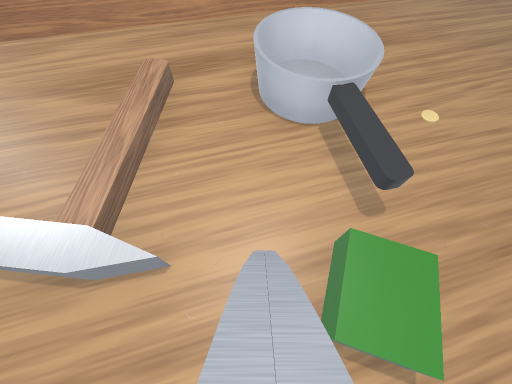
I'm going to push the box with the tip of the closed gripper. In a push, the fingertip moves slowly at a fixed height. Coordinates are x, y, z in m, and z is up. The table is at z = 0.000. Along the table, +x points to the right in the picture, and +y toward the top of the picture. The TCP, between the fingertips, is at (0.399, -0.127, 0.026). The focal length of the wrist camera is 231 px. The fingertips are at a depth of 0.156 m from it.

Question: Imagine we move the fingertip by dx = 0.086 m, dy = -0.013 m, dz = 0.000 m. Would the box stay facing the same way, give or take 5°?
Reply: No

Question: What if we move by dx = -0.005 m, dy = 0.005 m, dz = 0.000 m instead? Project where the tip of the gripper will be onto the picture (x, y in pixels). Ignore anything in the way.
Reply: (257, 245)
